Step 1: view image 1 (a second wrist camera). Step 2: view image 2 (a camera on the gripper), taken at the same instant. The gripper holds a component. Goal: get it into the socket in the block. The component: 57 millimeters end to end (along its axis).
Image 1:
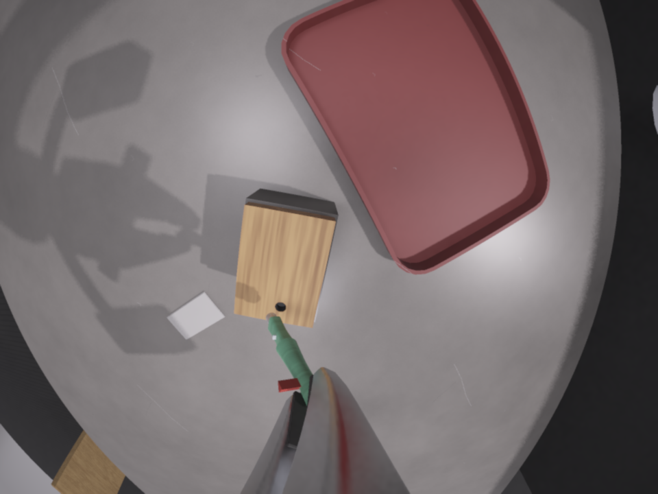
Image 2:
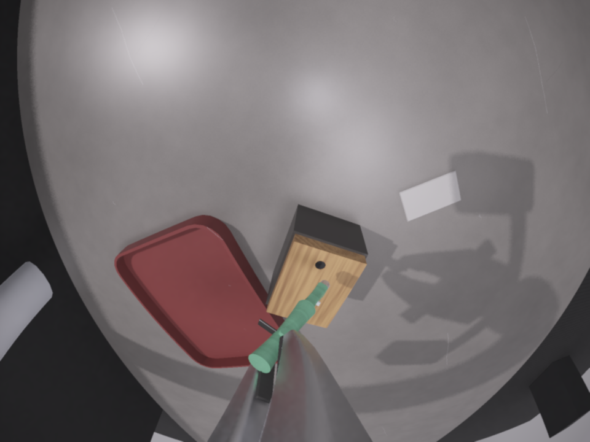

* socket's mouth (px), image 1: (280, 307)
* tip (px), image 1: (270, 316)
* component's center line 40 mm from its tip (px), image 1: (304, 378)
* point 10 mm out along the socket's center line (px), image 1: (278, 318)
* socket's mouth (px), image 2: (320, 265)
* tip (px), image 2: (325, 284)
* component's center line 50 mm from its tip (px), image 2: (270, 350)
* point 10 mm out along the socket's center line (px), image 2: (320, 277)
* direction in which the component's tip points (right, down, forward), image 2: [0.47, -0.29, 0.83]
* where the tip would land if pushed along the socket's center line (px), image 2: (324, 268)
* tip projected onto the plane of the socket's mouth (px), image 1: (274, 303)

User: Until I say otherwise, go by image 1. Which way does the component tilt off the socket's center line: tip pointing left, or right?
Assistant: left

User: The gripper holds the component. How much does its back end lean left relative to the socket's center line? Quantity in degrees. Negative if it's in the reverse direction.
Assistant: -24

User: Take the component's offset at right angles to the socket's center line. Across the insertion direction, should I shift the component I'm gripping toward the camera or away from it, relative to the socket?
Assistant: I should shift it away from the camera.

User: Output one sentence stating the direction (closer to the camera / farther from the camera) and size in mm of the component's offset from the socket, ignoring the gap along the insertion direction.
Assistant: The component is 1.2 mm closer to the camera.

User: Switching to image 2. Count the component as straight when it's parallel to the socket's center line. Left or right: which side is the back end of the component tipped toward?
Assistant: Left
